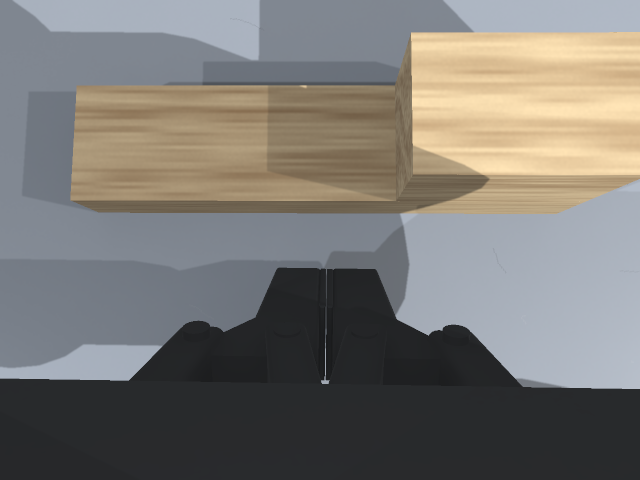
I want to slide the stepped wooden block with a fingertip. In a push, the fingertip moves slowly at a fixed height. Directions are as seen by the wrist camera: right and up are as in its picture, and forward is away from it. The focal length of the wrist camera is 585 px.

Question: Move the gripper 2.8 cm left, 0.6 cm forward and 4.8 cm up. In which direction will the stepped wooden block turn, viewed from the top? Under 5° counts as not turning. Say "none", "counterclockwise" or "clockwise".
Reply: clockwise

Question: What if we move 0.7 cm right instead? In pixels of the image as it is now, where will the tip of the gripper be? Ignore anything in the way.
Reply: (357, 302)

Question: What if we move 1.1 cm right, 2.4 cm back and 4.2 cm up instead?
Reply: (387, 88)

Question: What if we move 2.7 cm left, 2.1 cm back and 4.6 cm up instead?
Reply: (187, 71)

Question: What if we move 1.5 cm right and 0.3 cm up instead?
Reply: (390, 290)
